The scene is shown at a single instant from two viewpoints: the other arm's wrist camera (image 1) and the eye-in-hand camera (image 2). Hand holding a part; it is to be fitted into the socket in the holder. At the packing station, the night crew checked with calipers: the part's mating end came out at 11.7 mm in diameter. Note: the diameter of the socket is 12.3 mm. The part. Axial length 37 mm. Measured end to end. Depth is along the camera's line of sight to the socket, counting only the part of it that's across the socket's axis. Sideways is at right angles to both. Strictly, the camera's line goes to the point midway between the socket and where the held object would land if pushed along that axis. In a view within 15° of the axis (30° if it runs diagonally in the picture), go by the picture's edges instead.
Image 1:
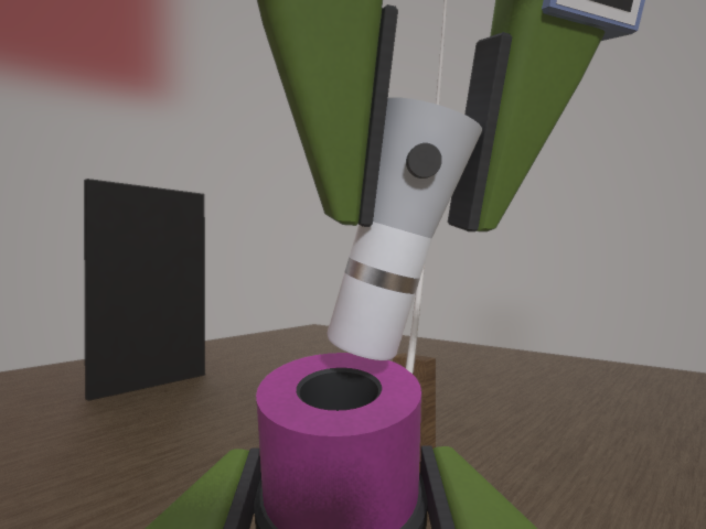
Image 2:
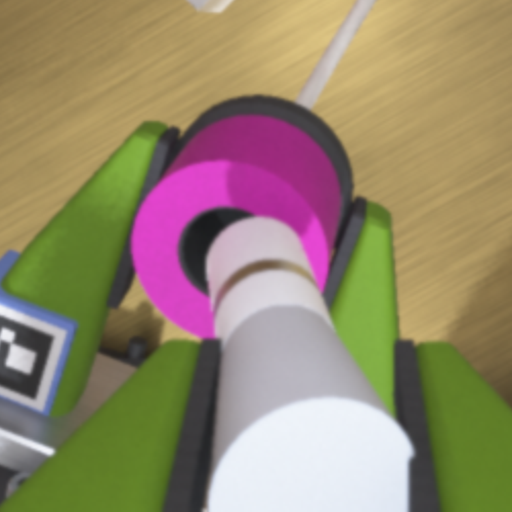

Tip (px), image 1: (360, 345)
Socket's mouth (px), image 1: (339, 387)
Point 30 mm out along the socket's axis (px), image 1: (335, 193)
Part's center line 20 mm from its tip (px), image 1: (396, 226)
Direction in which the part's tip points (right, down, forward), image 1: [-0.28, 0.95, 0.11]
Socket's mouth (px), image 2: (228, 255)
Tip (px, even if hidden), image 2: (255, 260)
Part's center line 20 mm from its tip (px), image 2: (281, 360)
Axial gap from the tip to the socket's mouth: 5.3 mm
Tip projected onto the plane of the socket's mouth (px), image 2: (263, 240)
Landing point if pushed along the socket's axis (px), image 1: (361, 375)
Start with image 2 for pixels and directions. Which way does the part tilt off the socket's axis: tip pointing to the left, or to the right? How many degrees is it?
Left, 16°
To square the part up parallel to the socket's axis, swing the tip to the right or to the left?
Right
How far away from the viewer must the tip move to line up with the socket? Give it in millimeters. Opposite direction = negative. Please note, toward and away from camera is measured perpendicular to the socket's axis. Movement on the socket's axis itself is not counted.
3.9
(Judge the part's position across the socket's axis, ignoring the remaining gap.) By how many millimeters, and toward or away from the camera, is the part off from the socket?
3.9 mm toward the camera.
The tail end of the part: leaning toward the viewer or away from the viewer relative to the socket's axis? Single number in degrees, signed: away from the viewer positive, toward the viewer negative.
-8
